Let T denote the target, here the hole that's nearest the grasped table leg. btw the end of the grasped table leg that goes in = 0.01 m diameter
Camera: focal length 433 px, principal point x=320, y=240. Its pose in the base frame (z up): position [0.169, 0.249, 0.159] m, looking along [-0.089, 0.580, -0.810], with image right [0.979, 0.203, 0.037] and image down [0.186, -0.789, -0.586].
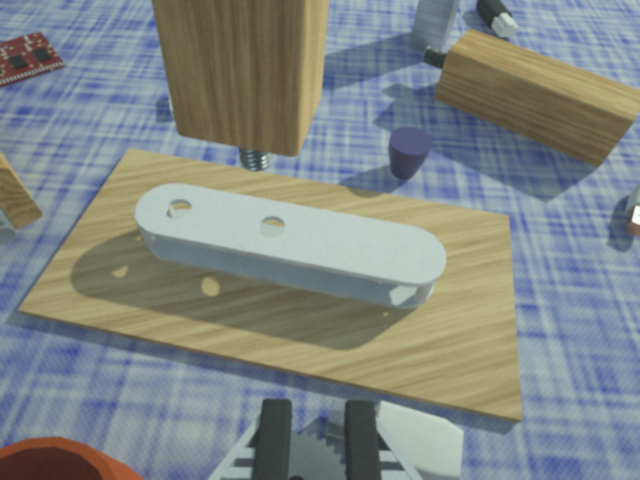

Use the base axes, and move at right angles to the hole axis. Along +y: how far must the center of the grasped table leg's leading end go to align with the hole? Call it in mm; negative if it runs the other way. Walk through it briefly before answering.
Move right ≈ 3.2 mm, along [0.94, 0.34, 0.00]
Move to the far side ≈ 7.6 mm, along [-0.34, 0.94, 0.00]
y: 3.2 × 0.34 + 7.6 × 0.94 = 8.2 mm
Answer: 8.2
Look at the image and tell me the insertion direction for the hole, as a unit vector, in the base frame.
[0.00, 0.00, -1.00]
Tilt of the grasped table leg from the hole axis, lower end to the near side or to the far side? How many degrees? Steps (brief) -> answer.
If it were straight, the grasped table leg would be seen about 46° from end-on
It's seen about 51° from end-on
Its top leans 51 - 46 = 5° to the far side, so its lower end points to the near side
Answer: 5° to the near side
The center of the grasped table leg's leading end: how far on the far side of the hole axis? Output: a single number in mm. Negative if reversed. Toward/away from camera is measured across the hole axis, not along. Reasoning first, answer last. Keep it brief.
Lower end at x=256, y=162, hole at x=271, y=226
Gap along the axis ≈ 42.2 mm
Pushed straight in, it lands at x=265, y=242
Its miss has a component of 15.8 px to the near side
Scale that way ≈ 2.07 px/mm
Offset = 15.8 / 2.07 = 7.6 mm
Answer: -7.6
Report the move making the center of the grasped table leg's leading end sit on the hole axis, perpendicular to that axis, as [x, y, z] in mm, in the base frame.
[0.4, 8.2, 0.0]
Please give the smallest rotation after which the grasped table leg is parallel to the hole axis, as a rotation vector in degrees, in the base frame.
[5, -1, 0]
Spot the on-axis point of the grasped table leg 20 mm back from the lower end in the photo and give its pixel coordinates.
x=253, y=103
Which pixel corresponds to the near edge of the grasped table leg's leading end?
x=257, y=172
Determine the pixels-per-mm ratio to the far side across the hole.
2.0
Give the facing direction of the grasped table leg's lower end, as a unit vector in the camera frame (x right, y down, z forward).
[-0.08, 0.65, 0.76]
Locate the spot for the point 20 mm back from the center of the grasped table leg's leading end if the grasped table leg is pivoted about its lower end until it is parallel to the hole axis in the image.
x=249, y=106
